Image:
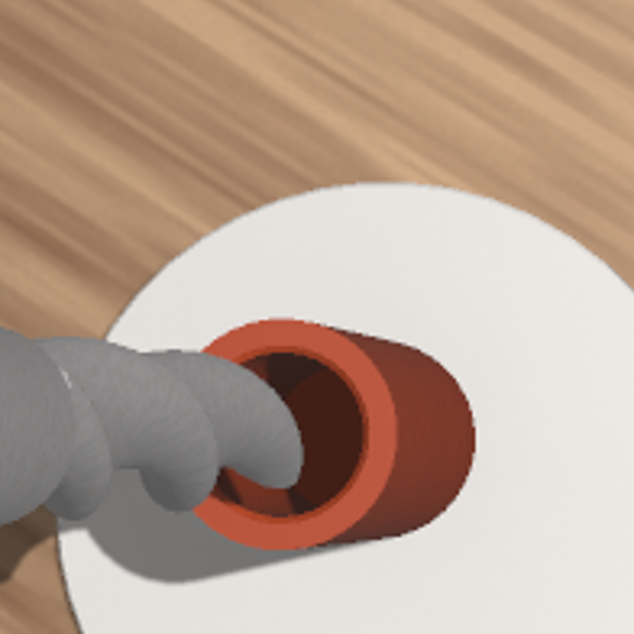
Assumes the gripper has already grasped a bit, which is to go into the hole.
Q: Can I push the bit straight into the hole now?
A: Yes. It's lined up and straight, so guide it straight in.
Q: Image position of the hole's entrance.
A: [279, 434]
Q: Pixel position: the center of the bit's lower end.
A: [240, 432]
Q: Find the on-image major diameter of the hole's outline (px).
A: 166
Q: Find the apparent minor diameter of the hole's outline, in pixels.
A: 163
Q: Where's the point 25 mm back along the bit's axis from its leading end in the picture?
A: [164, 430]
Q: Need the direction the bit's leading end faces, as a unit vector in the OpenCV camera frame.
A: [0.39, -0.03, 0.92]
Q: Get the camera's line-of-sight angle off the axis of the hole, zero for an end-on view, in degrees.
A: 11
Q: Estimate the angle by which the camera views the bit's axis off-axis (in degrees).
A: 12
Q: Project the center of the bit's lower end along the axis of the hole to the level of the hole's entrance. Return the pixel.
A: [279, 434]
